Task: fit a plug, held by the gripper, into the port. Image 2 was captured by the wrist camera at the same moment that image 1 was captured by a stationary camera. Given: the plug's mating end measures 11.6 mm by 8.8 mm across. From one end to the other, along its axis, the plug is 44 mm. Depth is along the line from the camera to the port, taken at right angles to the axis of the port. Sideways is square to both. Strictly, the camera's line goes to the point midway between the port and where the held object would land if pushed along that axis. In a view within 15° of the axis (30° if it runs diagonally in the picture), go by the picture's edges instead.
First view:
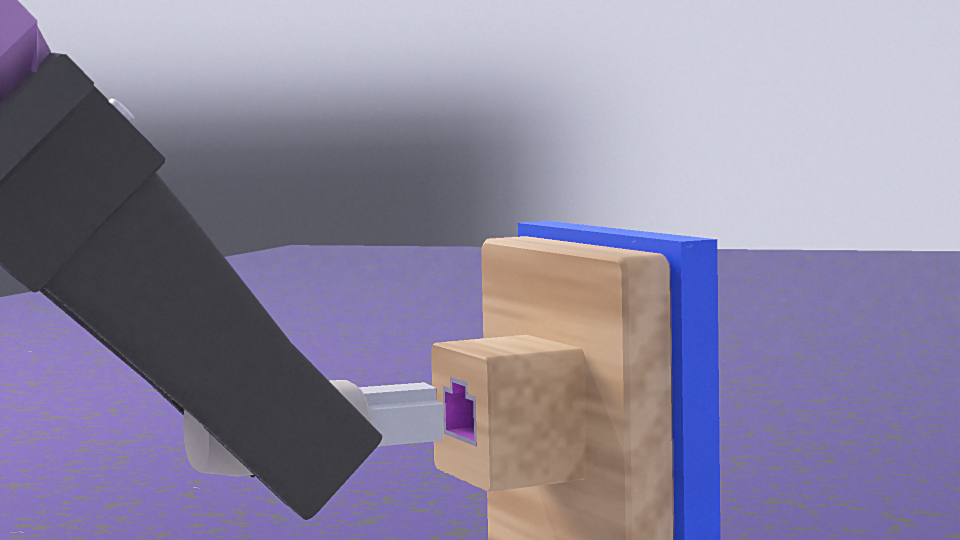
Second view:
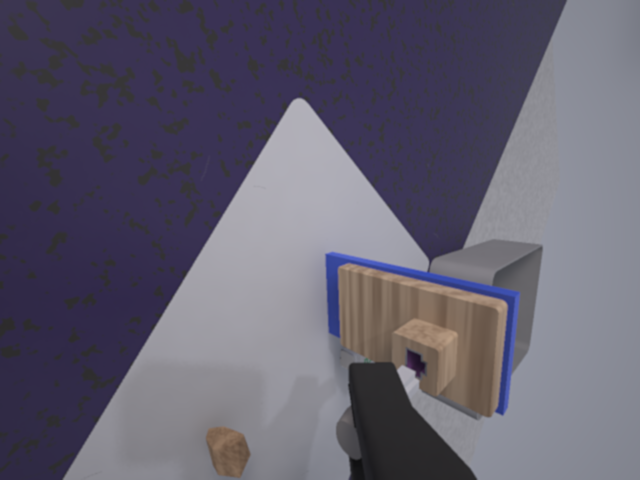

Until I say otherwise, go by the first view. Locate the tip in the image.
(430, 415)

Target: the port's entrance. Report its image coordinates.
(459, 415)

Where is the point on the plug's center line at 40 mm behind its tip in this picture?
(216, 433)

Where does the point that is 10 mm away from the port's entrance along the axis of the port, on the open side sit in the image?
(409, 421)

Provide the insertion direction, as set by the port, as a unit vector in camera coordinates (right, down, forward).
[0.90, -0.06, 0.43]

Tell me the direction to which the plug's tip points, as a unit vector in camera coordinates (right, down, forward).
[0.89, -0.04, 0.45]

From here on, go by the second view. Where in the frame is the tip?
(408, 378)

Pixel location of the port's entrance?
(413, 363)

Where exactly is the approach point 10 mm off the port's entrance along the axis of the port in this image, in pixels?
(402, 373)

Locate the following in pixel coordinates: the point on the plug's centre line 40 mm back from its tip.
(354, 433)

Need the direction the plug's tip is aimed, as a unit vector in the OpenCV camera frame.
[0.70, -0.20, 0.69]

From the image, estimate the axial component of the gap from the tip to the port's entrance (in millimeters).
7 mm

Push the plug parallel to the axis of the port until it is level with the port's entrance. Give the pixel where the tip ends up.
(416, 371)

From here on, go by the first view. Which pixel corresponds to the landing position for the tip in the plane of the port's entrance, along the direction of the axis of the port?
(467, 411)

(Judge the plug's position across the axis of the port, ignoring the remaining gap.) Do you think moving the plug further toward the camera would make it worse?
Yes

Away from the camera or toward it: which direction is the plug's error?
Toward the camera.

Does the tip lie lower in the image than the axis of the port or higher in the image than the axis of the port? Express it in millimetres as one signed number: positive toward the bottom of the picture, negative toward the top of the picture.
-1

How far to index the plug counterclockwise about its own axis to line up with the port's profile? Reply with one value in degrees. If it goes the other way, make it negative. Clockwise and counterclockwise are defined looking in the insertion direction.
+4

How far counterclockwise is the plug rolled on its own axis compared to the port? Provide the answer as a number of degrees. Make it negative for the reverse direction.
-4

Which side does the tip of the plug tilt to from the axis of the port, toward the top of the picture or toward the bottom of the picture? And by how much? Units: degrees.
Down, 1°

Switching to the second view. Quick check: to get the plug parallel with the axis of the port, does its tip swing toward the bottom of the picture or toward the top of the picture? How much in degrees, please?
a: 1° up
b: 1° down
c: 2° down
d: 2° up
c

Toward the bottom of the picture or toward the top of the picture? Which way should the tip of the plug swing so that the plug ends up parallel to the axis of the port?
Down
